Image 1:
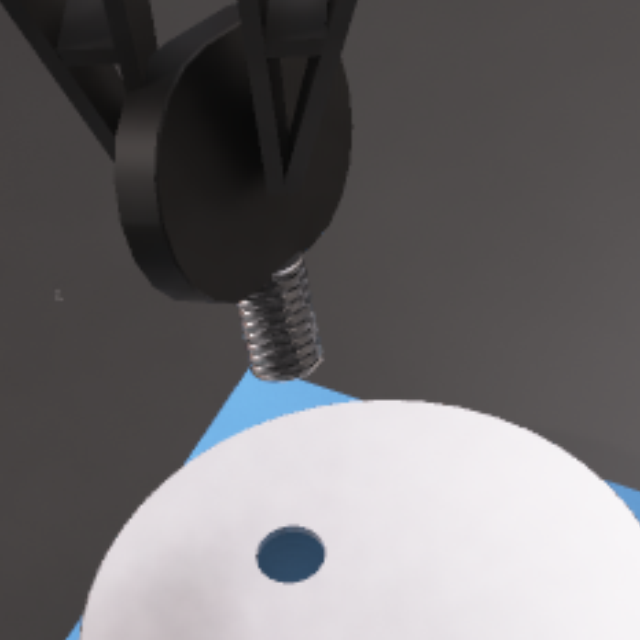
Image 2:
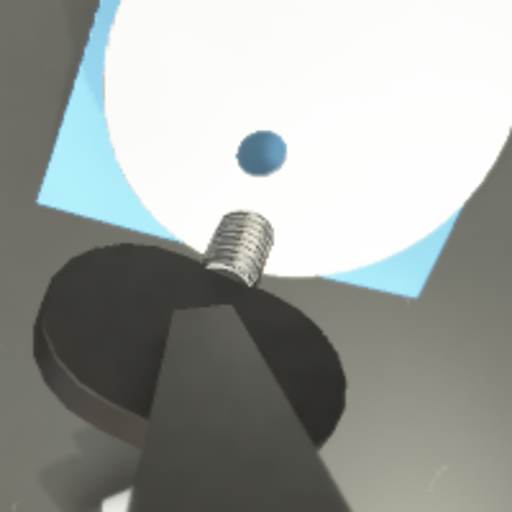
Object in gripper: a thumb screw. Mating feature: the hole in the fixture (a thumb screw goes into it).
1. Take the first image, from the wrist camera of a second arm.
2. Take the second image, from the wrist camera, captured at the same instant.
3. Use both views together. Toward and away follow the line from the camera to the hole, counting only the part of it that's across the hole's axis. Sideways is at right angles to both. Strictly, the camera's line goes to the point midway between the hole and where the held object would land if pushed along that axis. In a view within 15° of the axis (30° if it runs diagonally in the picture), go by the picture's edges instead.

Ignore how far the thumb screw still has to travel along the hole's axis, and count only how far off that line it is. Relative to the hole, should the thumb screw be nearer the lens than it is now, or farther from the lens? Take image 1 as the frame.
Nearer
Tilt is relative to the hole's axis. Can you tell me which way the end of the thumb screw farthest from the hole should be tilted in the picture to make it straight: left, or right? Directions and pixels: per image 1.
Right
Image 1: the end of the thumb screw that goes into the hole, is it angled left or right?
right
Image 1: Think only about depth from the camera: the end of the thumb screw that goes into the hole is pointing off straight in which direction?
Toward the camera
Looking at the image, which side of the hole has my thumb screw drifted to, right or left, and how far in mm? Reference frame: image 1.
Right, 4 mm
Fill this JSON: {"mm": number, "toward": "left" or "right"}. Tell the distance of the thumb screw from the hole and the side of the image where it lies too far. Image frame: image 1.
{"mm": 4, "toward": "right"}
